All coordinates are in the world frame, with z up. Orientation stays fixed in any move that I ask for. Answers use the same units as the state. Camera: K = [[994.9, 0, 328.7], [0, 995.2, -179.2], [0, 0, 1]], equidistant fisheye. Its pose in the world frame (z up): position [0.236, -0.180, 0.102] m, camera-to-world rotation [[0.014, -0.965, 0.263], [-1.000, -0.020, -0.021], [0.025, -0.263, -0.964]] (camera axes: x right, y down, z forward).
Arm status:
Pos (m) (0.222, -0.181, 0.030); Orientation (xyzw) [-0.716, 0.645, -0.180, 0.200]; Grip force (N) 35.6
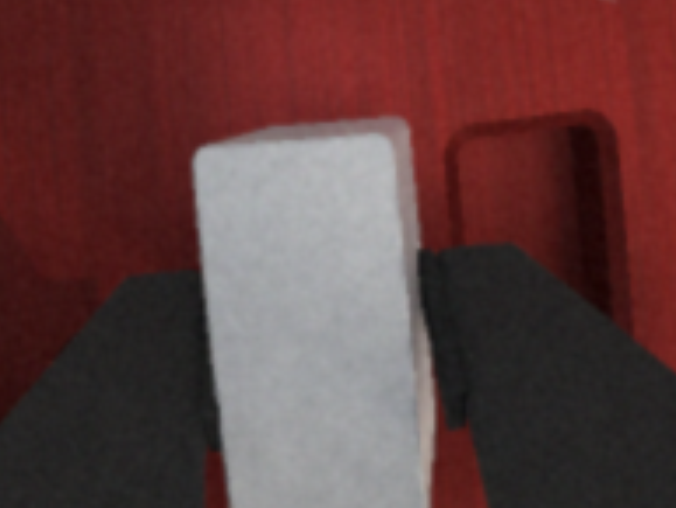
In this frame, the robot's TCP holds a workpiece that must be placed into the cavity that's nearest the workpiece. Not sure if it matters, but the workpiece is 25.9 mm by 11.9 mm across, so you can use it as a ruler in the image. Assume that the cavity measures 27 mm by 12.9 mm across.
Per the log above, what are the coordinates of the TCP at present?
(0.222, -0.181, 0.030)

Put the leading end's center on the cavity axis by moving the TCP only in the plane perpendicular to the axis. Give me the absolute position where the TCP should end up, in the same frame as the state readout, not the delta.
(0.220, -0.199, 0.030)
